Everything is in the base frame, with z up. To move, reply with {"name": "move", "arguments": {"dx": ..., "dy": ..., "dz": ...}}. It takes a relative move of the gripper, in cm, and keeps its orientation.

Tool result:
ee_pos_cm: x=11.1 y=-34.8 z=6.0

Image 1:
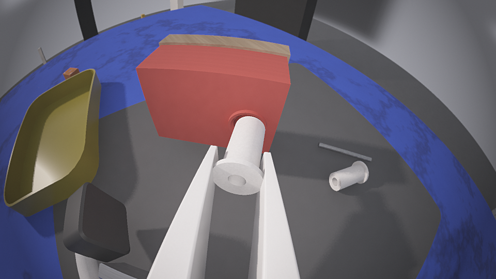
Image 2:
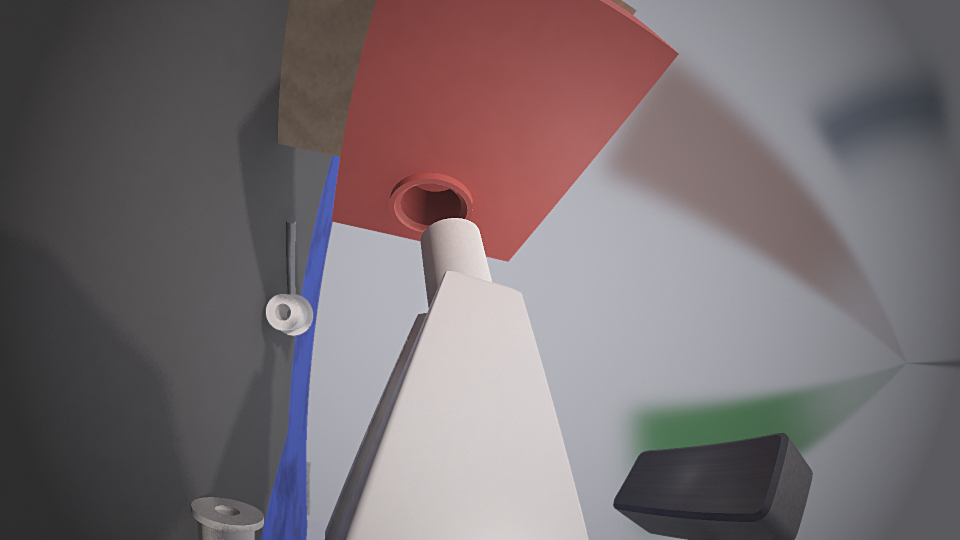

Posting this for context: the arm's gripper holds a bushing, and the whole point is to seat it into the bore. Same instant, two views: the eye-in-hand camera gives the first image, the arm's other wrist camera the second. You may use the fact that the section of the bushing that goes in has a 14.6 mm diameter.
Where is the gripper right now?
x=11.1 y=-34.8 z=6.0
